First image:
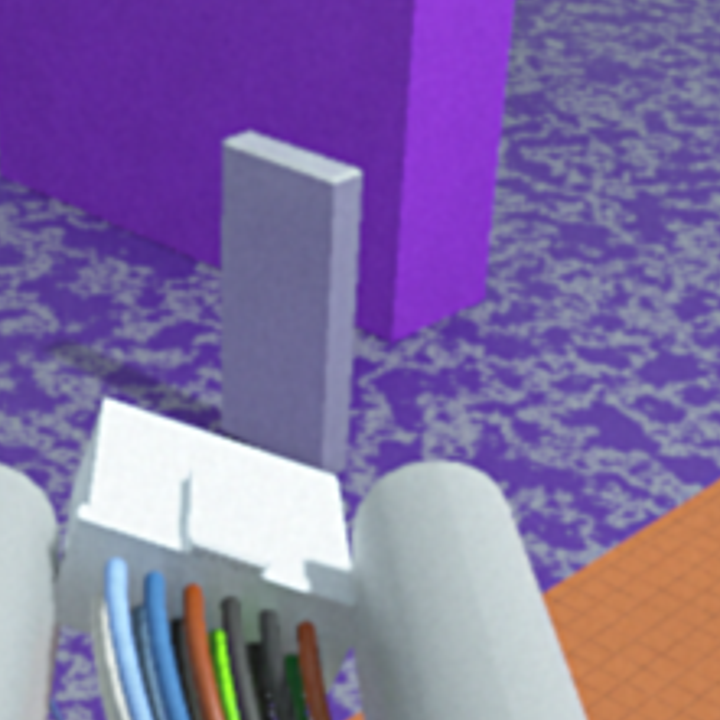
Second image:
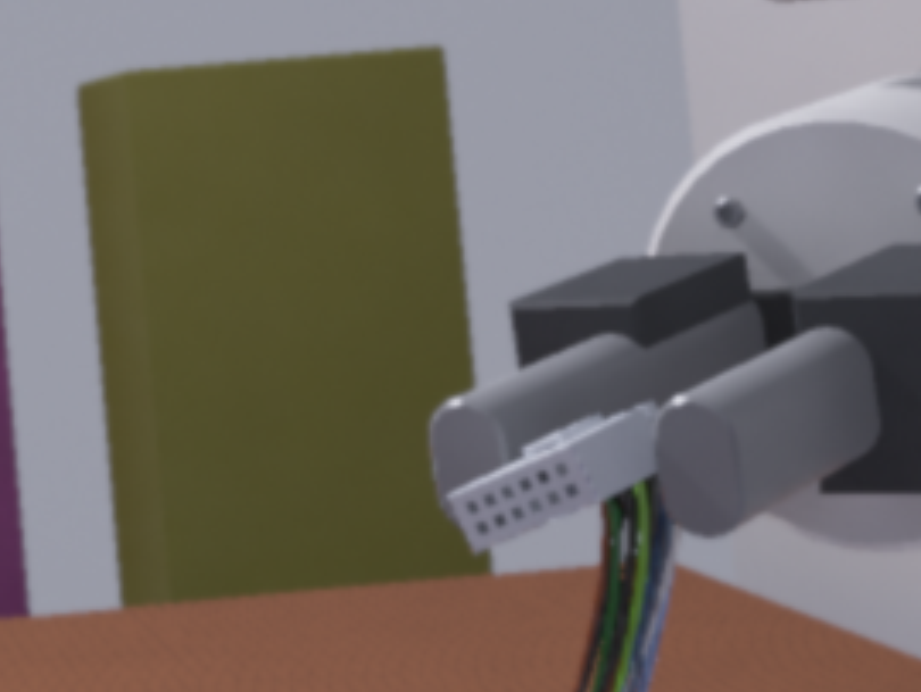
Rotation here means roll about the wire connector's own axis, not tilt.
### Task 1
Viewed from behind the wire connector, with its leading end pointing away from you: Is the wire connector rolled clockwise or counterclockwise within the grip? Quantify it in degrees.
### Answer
20 degrees clockwise
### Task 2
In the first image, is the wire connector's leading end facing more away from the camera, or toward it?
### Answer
away
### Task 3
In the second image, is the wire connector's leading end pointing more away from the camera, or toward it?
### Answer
toward
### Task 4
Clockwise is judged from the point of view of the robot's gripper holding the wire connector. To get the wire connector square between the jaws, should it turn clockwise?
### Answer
no
